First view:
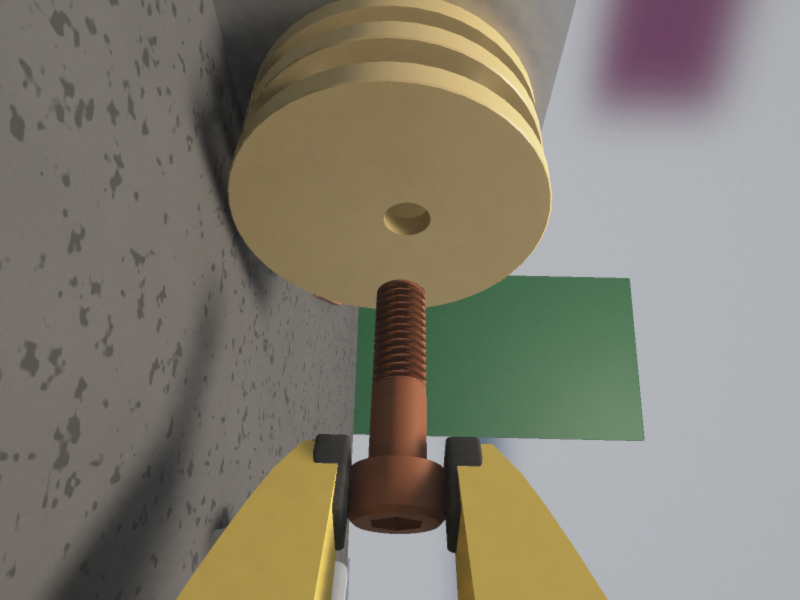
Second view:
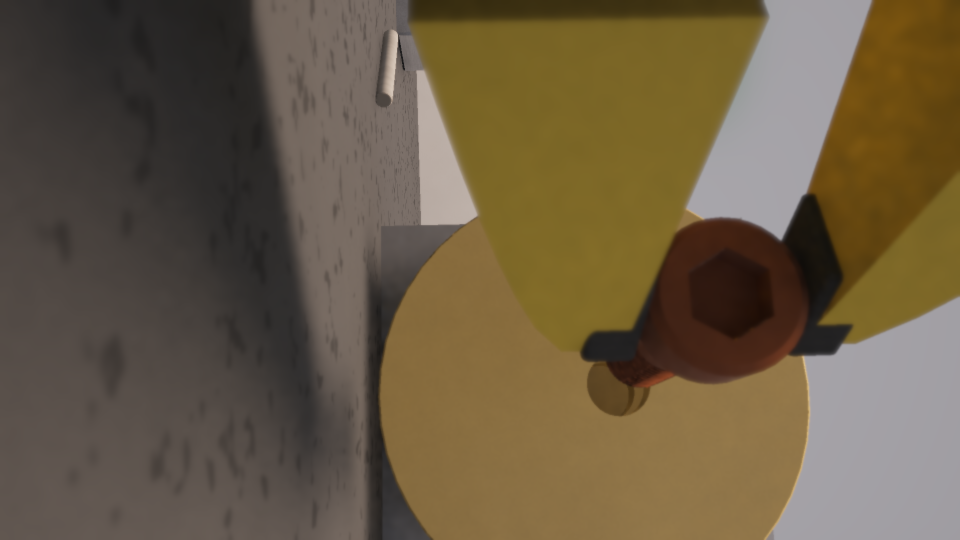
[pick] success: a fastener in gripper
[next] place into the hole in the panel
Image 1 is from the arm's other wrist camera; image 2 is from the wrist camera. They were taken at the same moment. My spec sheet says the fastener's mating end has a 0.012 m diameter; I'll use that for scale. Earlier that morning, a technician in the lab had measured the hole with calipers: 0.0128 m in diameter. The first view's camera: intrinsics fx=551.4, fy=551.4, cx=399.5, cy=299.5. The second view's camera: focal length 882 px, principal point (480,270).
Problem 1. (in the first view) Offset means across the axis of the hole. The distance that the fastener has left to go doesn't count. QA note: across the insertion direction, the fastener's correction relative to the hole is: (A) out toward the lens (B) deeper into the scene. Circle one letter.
B
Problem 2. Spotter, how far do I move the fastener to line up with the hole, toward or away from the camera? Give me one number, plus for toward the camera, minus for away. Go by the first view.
-2.6 mm
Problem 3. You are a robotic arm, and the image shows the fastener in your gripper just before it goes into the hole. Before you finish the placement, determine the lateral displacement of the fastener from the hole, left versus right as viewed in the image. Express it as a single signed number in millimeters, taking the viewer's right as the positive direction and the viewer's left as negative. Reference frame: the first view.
-1.2 mm
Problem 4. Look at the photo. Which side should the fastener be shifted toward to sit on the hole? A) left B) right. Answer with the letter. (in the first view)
B
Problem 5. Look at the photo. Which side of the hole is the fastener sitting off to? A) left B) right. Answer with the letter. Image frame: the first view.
A
